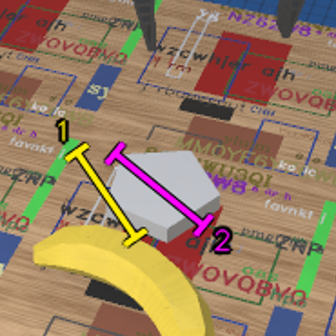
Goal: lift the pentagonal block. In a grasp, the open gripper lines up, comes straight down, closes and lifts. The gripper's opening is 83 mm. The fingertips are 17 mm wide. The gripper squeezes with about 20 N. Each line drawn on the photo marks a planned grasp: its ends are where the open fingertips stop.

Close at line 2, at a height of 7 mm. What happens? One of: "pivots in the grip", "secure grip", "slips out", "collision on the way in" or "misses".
secure grip
